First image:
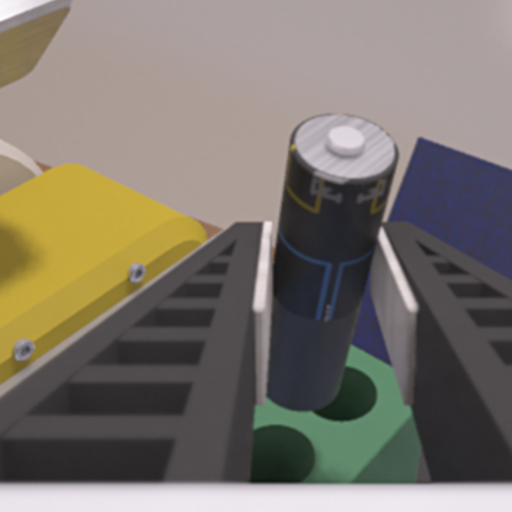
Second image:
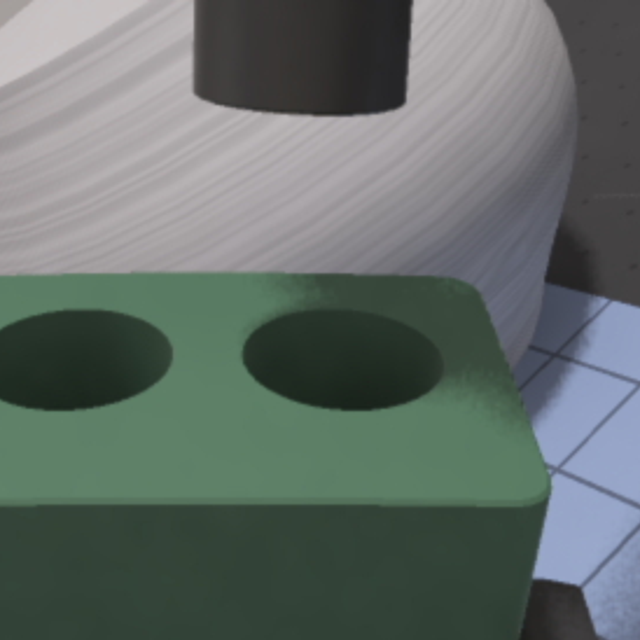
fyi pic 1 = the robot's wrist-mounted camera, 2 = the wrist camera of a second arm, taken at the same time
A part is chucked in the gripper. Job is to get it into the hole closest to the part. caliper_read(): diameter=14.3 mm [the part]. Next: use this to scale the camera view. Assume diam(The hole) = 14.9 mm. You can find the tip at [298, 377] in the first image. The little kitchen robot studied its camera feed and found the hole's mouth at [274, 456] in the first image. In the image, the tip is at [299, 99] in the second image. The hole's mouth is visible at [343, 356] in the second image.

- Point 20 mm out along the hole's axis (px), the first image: [273, 379]
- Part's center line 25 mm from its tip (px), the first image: [318, 277]
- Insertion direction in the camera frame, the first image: [0.00, 0.78, 0.62]
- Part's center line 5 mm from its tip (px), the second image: [302, 27]
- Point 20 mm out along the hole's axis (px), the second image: [359, 97]
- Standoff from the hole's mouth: 19 mm
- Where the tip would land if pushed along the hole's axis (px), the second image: [289, 340]
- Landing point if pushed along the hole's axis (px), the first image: [297, 449]

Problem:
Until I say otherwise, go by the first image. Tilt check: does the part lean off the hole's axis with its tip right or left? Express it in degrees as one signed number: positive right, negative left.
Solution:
-6

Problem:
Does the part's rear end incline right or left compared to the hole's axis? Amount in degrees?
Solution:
6 degrees right

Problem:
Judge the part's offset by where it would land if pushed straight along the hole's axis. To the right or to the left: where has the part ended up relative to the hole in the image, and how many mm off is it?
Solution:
To the right, 4 mm

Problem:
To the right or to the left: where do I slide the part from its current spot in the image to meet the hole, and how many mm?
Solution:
To the left, 4 mm

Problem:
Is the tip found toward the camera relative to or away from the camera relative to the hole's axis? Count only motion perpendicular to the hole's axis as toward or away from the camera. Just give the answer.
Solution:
Away

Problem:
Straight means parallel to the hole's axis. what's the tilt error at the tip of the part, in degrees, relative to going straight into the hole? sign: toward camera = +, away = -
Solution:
-7°

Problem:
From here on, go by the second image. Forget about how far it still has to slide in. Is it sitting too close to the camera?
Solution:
No

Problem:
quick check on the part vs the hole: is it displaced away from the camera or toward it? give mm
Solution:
away from the camera, 2 mm
